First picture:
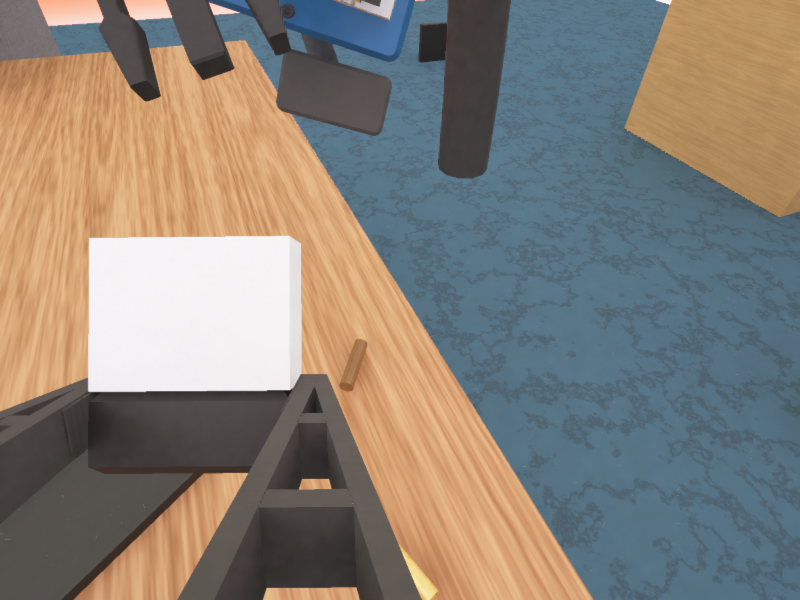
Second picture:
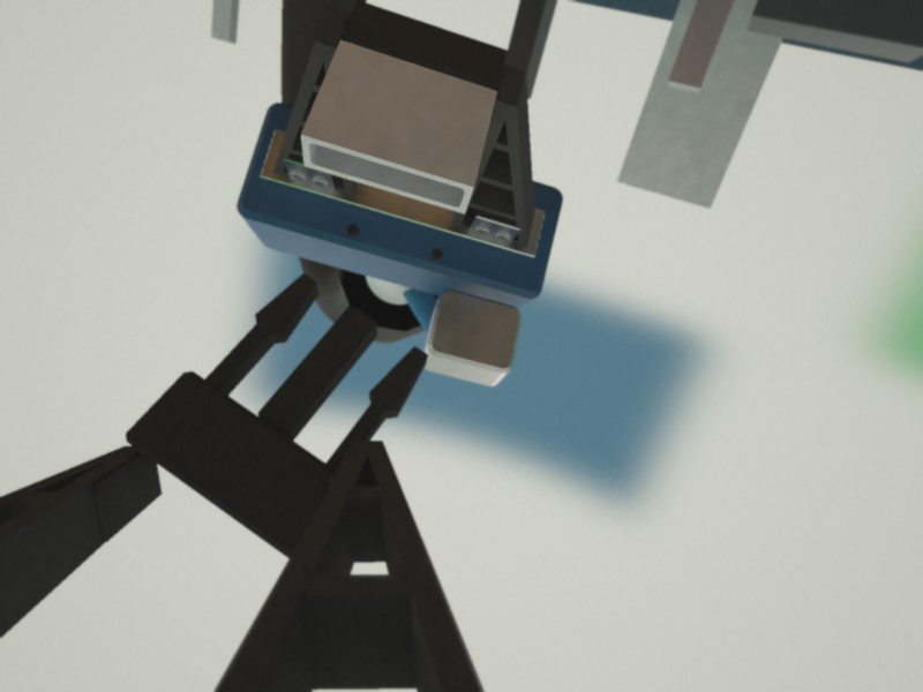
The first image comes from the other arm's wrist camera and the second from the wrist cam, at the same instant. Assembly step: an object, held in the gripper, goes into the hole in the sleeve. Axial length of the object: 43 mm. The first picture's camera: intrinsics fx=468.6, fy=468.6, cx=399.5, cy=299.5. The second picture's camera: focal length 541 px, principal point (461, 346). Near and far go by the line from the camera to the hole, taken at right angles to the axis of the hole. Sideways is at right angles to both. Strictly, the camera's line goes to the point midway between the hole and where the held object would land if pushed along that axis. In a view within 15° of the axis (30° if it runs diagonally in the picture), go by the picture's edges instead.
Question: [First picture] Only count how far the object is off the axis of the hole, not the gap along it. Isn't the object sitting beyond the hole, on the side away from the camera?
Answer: No

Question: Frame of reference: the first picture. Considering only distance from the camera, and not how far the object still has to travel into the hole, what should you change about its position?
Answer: Move it farther from the camera

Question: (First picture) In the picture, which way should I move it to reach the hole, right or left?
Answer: left

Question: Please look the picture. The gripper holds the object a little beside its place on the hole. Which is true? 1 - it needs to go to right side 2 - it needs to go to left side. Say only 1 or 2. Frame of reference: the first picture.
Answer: 2

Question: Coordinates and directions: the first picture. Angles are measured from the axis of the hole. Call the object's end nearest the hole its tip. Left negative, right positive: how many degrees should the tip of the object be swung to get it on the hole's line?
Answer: -19.3°

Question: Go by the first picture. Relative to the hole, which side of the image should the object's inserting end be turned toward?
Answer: Left

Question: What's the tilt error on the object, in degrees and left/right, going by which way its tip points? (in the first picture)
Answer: 19.3° right

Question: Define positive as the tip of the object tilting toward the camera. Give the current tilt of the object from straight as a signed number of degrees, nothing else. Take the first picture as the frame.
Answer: 8.5
